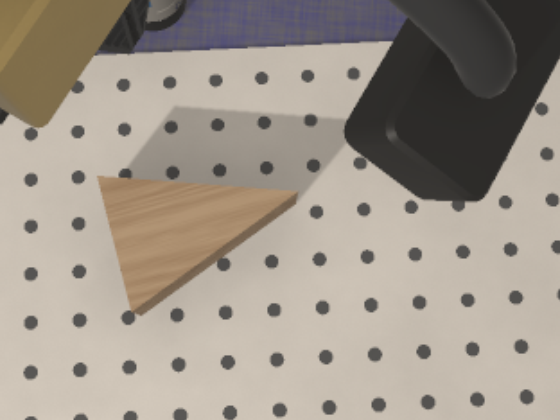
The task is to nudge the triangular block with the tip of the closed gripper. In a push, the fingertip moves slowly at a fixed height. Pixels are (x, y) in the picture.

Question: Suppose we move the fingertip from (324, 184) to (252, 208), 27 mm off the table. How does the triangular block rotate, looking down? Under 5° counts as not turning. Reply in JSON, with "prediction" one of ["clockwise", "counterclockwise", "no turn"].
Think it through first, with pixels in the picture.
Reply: In the picture, it goes mostly left.
The center of mass is at (179, 231).
The push's line passes through the center of mass.
Pushing left, through the center of mass, slides it with almost no turn.
Answer: {"prediction": "no turn"}
